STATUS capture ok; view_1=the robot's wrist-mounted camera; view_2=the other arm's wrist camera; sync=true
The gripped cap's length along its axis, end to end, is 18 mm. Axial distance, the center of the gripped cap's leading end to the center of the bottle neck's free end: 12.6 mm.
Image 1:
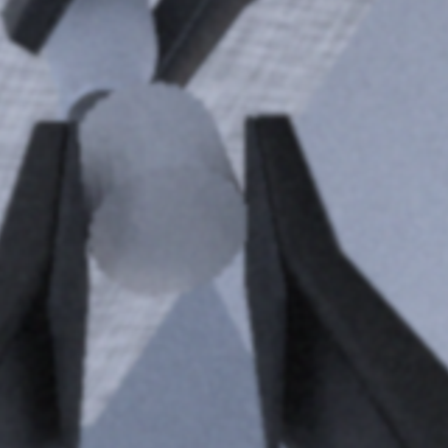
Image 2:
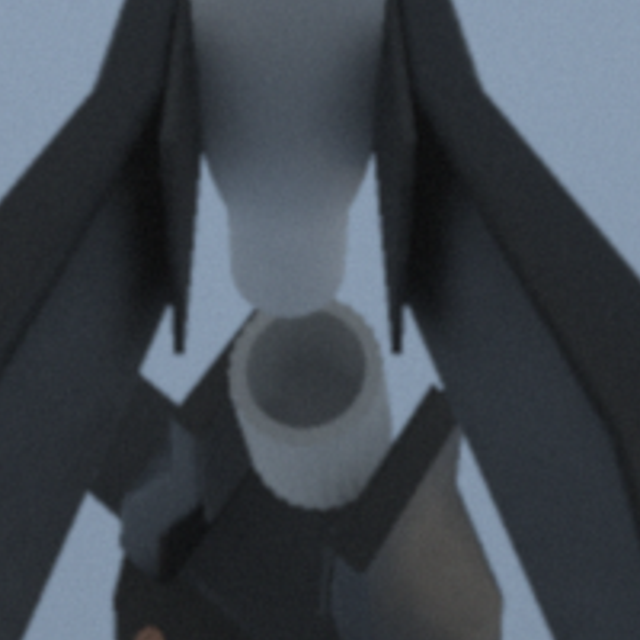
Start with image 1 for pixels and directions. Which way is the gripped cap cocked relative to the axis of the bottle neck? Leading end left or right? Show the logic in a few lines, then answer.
Leading end at [146, 144]
10 mm back along its center line: [158, 191]
If it were straight, that would be at [151, 186]
The difference has a component of 7.5 px right
At about 8.45 px/mm, that's 7.5 / 8.45 = 0.9 mm
Its tail end leans asin(0.9 / 10) = 5° that way, so its leading end points left
So: Left
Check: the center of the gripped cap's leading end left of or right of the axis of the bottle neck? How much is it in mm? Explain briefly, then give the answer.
Leading end at [146, 144], bottle neck at [104, 124]
Gap along the axis ≈ 12.6 mm
Pushed straight on, it lands at [141, 99]
Its miss has a component of 38.4 px right
Scale that way ≈ 7.26 px/mm
Offset = 38.4 / 7.26 = 5.3 mm
So: Right, 5.3 mm
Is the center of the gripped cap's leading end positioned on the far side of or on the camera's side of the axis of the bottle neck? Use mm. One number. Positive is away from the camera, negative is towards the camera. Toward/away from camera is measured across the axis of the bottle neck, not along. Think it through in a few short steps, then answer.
Image 1: leading end at [146, 144], bottle neck at [104, 124]
Image 2: leading end at [305, 366], bottle neck at [287, 263]
Let g be the gap along the axis, d the offset away from image 1's camera, and s the offset to the right in image 1
s ≈ 5.3 mm
In image 1 it looks 2.8 mm out along the axis: 0.47 g + 0.88 d - 0.03 s = 2.8
In image 2 it looks 11.5 mm out along the axis: 0.5 g - 0.68 d + 0.53 s = 11.5
Solving: g = 12.7 mm, d = -3.4 mm
So: -3.4
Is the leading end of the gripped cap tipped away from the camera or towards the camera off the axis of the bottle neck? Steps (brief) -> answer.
Leading end at [146, 144]
10 mm back along its center line: [158, 191]
If it were straight, that would be at [151, 186]
The difference has a component of 5.8 px away from the camera
At about 7.26 px/mm, that's 5.8 / 7.26 = 0.8 mm
Its tail end leans asin(0.8 / 10) = 5° that way, so its leading end points towards the camera
So: Towards
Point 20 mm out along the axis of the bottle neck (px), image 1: [108, 202]
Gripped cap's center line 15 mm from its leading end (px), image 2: [318, 422]
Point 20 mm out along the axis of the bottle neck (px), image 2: [287, 349]
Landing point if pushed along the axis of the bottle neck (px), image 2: [306, 312]
